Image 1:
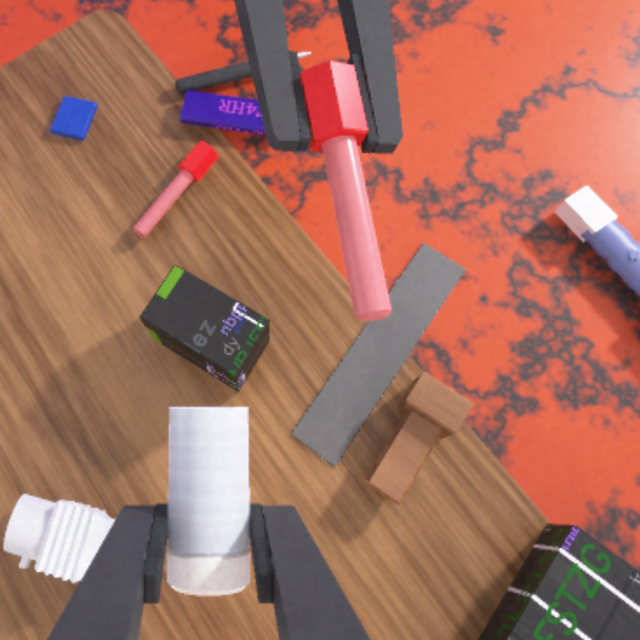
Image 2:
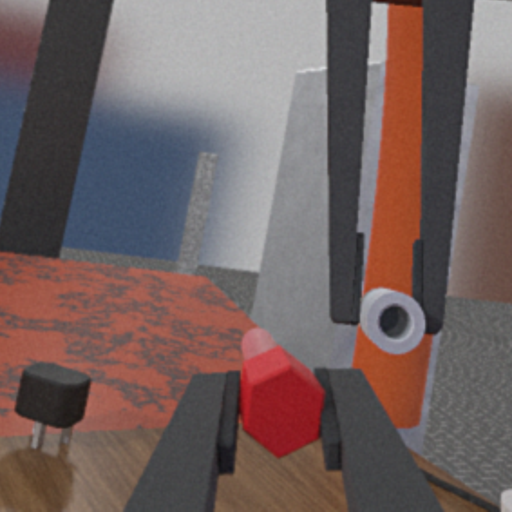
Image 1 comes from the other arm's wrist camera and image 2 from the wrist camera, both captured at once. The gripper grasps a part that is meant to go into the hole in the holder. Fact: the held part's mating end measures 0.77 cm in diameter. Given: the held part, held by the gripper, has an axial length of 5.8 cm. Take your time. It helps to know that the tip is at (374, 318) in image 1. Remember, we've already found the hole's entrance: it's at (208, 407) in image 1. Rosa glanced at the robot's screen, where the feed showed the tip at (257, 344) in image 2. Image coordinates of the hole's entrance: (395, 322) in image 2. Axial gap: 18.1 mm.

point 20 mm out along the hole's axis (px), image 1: (208, 304)
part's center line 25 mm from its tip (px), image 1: (351, 207)
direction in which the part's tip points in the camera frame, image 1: [0.13, 0.95, -0.30]
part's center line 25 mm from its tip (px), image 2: (266, 366)
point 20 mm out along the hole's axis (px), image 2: (408, 329)
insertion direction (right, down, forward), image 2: [0.01, 0.25, 0.97]
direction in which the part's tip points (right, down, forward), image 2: [-0.11, 0.18, 0.98]
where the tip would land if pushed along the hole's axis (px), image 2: (260, 336)
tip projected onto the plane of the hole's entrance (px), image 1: (379, 406)

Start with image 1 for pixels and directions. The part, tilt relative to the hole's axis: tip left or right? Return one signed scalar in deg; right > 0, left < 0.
8

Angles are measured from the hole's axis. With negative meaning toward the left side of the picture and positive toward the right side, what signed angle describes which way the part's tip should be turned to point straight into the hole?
-8°

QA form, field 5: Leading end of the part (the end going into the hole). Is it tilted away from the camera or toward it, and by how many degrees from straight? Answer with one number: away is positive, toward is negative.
-2°

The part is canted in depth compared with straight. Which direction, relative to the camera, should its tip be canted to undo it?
Away from the camera

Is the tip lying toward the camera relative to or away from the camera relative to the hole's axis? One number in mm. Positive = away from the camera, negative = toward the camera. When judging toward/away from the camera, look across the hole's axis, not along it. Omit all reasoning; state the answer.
11.6

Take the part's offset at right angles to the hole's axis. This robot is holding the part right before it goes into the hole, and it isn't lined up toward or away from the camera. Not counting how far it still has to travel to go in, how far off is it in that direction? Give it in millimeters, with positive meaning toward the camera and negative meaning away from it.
-11.6 mm
